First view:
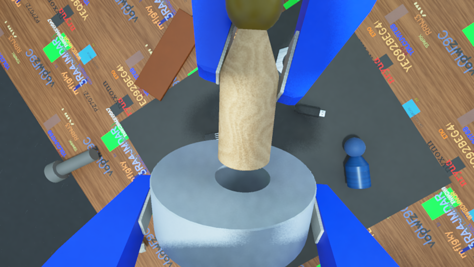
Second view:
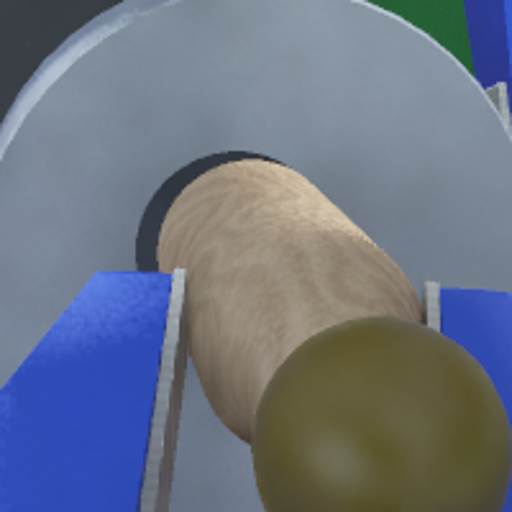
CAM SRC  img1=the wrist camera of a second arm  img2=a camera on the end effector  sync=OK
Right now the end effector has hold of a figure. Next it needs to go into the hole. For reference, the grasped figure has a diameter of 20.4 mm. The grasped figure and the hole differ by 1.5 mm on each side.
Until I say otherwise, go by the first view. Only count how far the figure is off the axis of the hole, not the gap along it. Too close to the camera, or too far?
Too close.
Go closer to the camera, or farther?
Farther.
